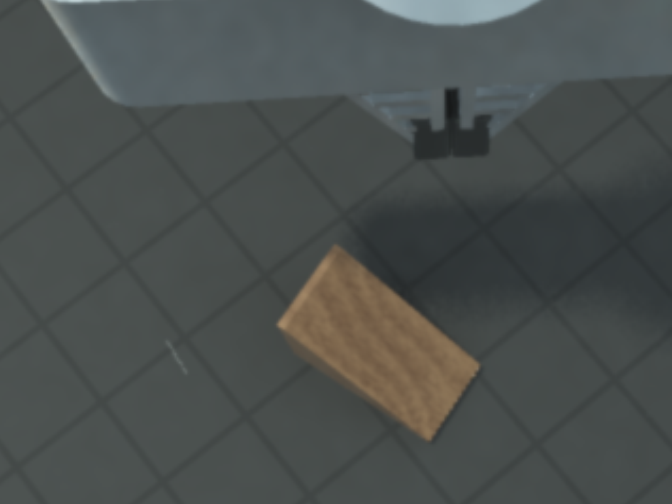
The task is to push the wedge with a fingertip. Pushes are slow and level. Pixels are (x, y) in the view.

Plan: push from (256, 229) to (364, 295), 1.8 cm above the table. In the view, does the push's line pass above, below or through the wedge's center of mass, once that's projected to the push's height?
Above it

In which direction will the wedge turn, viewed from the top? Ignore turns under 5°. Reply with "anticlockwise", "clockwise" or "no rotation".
clockwise
